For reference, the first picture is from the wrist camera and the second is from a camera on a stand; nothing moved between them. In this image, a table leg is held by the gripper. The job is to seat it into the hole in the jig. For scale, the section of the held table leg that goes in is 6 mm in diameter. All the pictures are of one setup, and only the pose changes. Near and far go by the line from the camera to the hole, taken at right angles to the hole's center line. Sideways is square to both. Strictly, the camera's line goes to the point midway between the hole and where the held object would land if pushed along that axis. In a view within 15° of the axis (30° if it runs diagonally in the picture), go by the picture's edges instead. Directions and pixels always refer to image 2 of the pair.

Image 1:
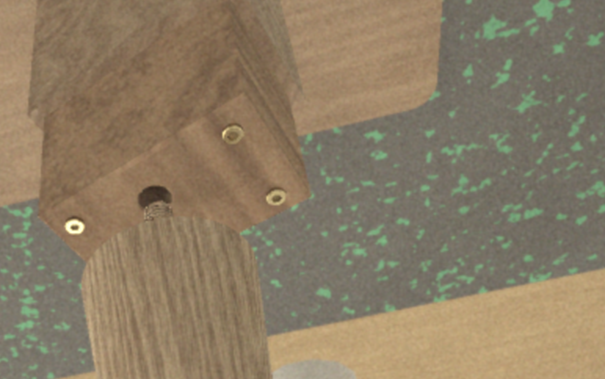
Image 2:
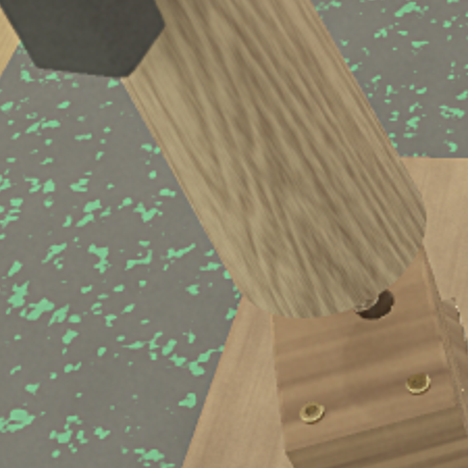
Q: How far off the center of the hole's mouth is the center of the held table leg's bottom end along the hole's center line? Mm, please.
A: 1.8 mm

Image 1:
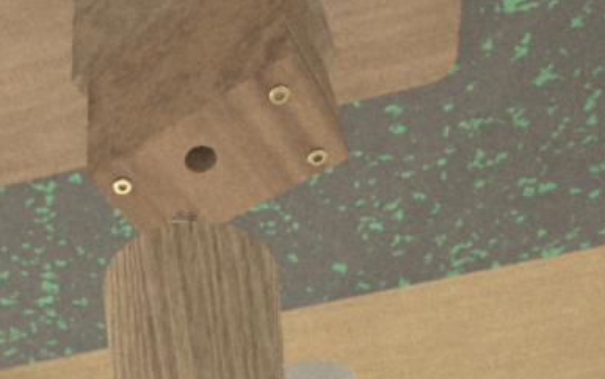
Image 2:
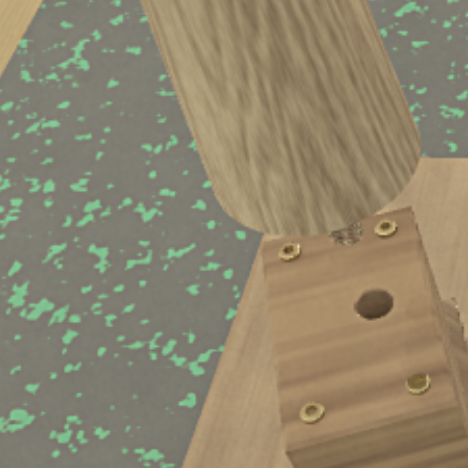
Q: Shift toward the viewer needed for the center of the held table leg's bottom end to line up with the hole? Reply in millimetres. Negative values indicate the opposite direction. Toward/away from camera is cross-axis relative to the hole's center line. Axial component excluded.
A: 5.7
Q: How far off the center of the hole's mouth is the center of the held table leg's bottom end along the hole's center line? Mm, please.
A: 13.4 mm

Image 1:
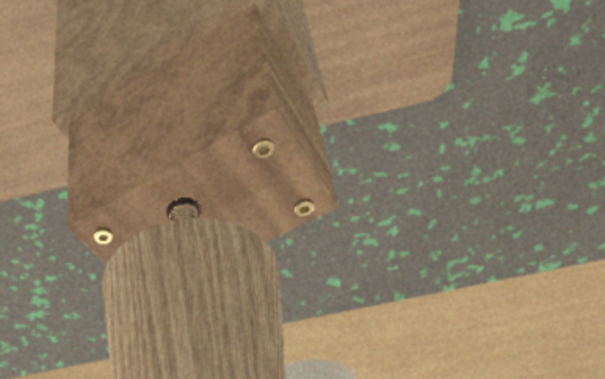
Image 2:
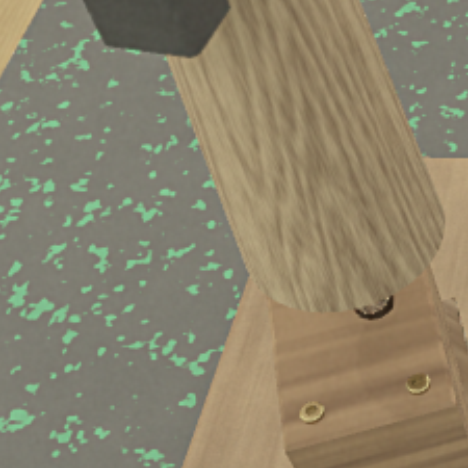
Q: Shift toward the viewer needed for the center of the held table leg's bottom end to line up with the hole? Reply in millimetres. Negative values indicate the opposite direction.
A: 0.2
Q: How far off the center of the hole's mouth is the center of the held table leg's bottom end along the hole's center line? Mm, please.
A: 0.6 mm

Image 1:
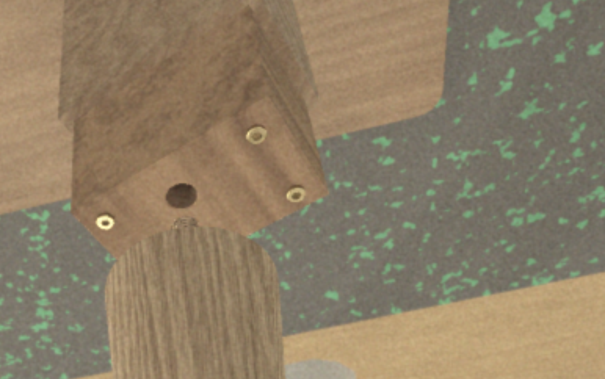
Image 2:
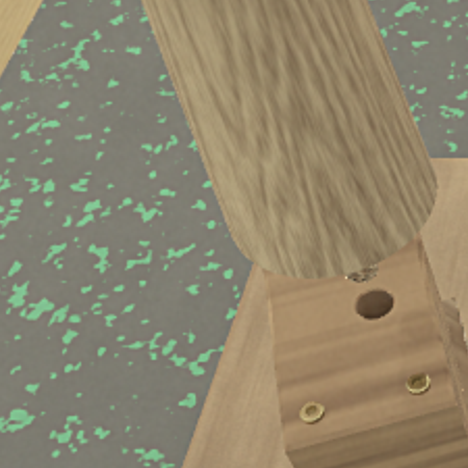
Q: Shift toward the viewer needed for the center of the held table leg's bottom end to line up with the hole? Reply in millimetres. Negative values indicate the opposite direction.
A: -0.3
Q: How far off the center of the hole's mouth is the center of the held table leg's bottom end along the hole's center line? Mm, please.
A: 9.7 mm

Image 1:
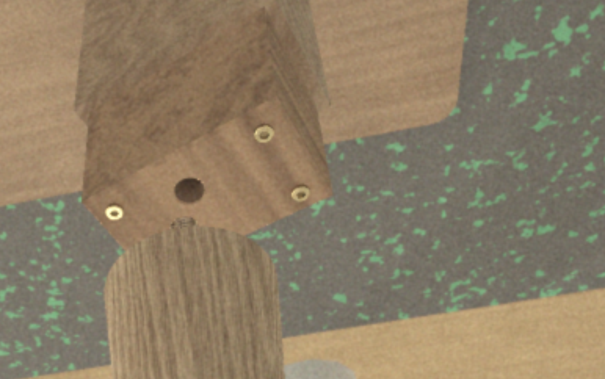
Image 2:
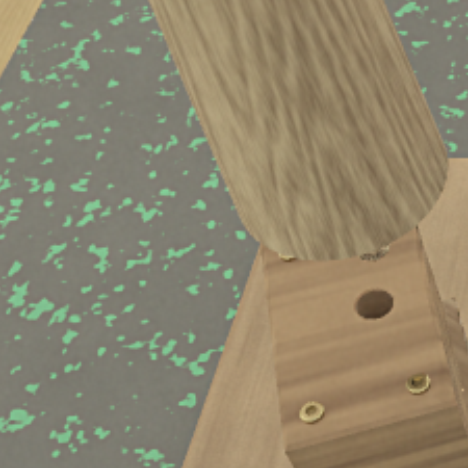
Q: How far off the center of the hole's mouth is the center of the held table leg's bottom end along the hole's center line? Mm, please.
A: 14.7 mm

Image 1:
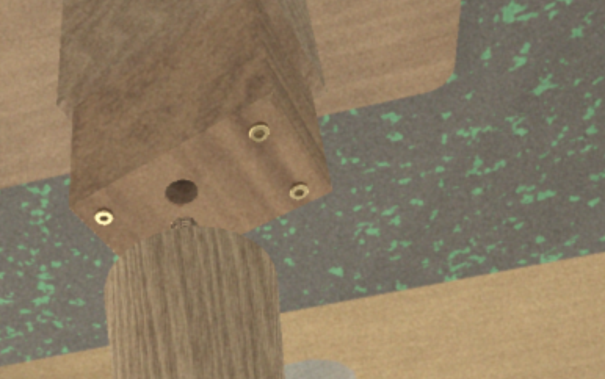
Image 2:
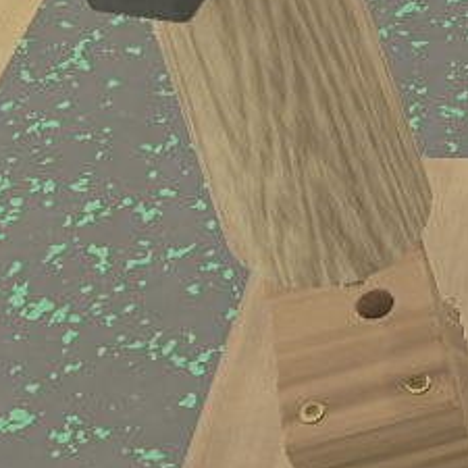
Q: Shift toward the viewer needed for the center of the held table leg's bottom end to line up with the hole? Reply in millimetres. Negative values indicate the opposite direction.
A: 1.3
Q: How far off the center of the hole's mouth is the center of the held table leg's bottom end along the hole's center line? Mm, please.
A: 7.7 mm
